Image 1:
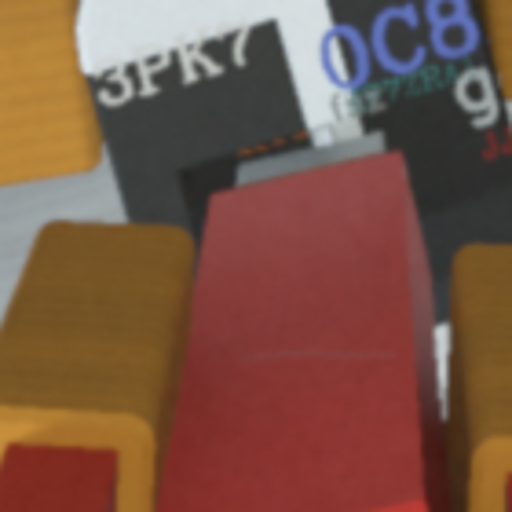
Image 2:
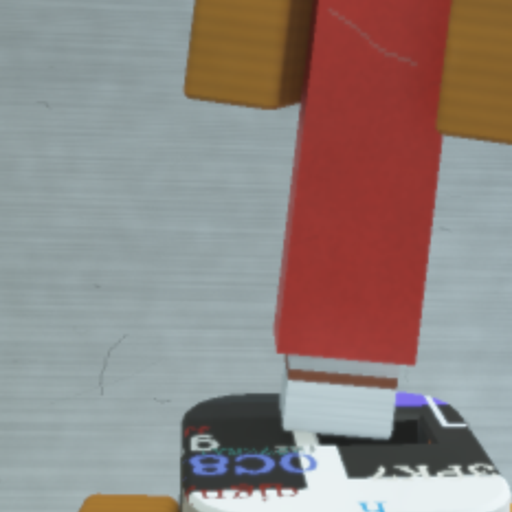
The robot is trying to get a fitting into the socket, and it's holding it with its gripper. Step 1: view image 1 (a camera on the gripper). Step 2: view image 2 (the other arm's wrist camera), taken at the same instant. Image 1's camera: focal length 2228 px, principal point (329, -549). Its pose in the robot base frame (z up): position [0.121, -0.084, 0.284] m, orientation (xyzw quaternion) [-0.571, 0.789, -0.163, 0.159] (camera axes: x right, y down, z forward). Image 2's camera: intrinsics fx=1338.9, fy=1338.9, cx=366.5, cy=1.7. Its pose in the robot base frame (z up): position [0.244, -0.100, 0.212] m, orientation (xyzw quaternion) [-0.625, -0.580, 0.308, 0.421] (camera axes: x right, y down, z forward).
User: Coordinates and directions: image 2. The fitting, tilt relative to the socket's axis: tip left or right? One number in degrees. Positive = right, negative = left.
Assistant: -5

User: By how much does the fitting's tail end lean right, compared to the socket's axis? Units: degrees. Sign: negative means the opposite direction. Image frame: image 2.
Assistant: 5

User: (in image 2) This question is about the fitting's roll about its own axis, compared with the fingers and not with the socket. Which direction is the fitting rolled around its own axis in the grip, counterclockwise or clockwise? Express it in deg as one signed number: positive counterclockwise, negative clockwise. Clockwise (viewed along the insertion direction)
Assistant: 16

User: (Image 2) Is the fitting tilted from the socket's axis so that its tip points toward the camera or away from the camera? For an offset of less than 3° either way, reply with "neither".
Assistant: neither
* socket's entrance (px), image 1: (271, 204)
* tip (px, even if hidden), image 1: (322, 196)
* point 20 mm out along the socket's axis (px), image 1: (285, 303)
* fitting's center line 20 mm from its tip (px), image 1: (318, 303)
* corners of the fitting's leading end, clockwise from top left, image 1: (243, 163), (378, 132), (400, 228), (266, 259)
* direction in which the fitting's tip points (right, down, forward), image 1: [0.01, -0.01, 1.00]
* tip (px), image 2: (333, 422)
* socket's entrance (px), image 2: (371, 429)
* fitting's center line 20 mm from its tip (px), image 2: (357, 225)
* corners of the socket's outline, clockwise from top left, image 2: (312, 417), (418, 415), (433, 442), (320, 444)
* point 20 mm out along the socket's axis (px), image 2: (377, 231)
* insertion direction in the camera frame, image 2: [-0.03, 1.00, 0.02]
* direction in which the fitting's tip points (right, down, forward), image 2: [-0.12, 0.99, 0.00]
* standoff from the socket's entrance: 0.0006 m
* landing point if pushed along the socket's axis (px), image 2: (333, 428)
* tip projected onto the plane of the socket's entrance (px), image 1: (321, 193)

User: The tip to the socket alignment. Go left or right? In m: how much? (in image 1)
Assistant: 0.0038 m left

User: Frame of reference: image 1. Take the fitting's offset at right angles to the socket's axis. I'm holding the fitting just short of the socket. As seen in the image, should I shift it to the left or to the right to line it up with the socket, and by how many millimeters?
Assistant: To the left, 3.8 mm
